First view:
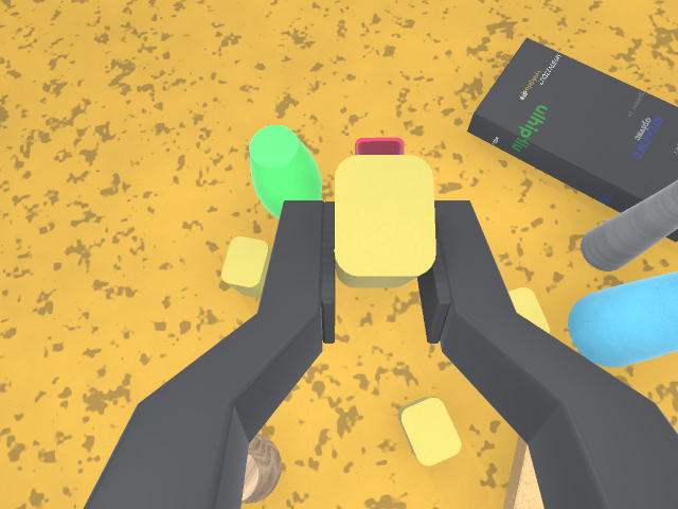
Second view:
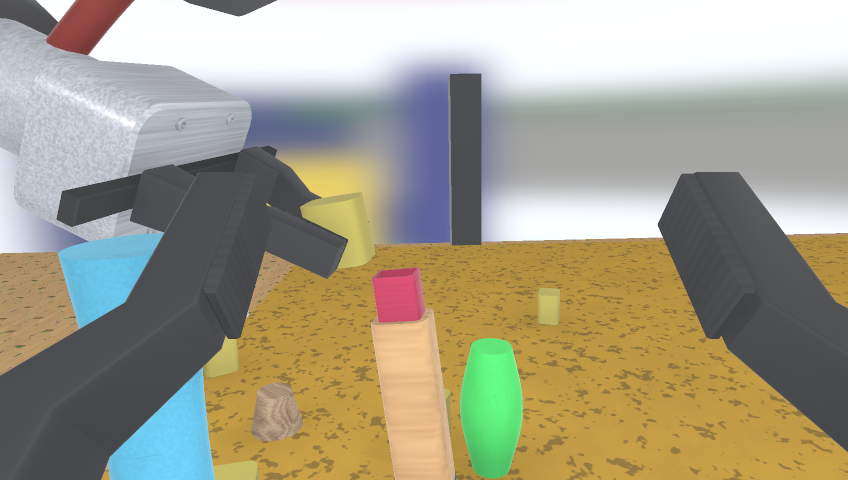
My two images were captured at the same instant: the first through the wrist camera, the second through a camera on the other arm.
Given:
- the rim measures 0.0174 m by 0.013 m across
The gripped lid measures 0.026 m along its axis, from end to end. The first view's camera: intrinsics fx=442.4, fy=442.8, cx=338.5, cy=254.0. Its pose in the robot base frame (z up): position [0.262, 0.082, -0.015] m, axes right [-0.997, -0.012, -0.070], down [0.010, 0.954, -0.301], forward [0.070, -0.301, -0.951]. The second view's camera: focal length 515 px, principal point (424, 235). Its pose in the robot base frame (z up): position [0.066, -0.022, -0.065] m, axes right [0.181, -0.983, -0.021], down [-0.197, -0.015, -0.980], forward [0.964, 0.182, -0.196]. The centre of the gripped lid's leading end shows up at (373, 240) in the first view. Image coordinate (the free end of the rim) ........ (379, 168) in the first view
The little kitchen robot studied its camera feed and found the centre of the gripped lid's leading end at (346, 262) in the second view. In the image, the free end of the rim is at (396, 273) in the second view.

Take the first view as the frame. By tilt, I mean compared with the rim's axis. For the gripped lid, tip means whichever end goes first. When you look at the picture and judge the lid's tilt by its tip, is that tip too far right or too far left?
The tip is too far left.

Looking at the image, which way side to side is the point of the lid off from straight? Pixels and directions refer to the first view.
Left

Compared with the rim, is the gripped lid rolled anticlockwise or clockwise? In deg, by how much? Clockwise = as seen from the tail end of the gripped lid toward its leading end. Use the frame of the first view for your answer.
anticlockwise, 1.2°

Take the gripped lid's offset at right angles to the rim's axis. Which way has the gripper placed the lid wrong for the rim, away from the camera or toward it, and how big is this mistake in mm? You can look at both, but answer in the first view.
Toward the camera, 20.8 mm.

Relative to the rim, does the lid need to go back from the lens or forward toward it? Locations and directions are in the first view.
Back from the lens, 20.8 mm.

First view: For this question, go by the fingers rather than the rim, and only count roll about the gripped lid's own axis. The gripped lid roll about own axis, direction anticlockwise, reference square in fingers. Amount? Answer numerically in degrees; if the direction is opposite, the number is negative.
0.0

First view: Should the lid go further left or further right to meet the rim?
right

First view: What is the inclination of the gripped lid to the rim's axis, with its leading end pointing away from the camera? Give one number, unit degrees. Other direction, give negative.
2.1

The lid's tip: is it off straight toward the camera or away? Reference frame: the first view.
Away, by 2.1°.
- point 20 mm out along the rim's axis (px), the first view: (380, 133)
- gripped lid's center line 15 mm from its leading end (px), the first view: (379, 227)
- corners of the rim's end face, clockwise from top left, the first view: (355, 137), (404, 137), (404, 200), (353, 200)
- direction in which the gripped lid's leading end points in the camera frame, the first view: [0.00, 0.15, 0.99]
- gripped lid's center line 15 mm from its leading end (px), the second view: (337, 226)
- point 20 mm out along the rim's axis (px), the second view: (388, 223)
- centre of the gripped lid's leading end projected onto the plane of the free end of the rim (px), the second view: (348, 275)
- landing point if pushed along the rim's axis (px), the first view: (373, 246)

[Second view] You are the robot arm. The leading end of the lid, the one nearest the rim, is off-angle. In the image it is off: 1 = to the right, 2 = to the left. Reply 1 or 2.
1

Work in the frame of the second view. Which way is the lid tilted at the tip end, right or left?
Right

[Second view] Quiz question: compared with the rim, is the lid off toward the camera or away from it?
Away from it

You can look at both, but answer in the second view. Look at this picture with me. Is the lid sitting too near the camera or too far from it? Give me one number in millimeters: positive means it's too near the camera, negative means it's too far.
-8.2 mm
